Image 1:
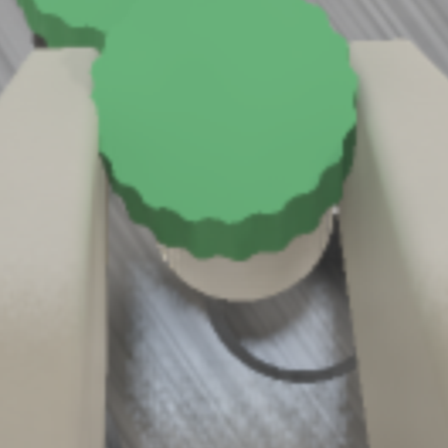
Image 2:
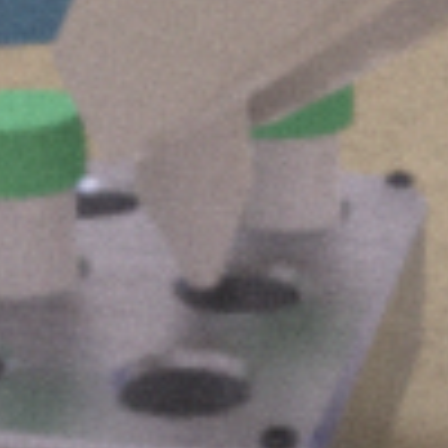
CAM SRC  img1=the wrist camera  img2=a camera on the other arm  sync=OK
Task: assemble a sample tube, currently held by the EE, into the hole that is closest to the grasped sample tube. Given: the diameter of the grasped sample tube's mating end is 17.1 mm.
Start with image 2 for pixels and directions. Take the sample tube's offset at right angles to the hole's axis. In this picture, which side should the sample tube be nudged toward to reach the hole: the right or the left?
It should be nudged toward the right.
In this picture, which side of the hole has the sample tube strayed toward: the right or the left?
It has strayed toward the left.
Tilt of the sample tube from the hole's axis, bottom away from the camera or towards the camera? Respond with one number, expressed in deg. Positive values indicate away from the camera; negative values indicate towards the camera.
0
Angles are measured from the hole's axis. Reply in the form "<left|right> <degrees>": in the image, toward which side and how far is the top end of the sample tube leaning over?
left 4
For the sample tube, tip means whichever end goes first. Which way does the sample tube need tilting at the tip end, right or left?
Left
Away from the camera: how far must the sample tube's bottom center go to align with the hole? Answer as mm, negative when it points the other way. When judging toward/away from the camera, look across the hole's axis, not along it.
+2.0
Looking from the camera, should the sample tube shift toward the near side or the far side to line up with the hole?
Far side
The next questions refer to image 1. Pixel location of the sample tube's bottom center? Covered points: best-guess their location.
(250, 259)
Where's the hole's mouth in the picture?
(303, 284)
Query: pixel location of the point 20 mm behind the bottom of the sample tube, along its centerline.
(239, 198)
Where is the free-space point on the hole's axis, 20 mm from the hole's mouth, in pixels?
(311, 235)
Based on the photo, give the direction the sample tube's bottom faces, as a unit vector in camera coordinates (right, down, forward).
[0.09, 0.50, 0.86]
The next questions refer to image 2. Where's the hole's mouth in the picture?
(241, 286)
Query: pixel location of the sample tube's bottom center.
(203, 282)
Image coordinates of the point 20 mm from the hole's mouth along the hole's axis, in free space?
(239, 158)
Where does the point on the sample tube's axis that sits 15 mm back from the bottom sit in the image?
(193, 186)
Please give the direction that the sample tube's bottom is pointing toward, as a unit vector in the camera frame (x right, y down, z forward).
[0.11, 0.90, 0.41]
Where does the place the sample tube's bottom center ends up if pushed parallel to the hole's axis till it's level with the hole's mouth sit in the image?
(203, 293)
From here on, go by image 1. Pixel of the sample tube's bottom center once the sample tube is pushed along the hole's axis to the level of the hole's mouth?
(250, 263)
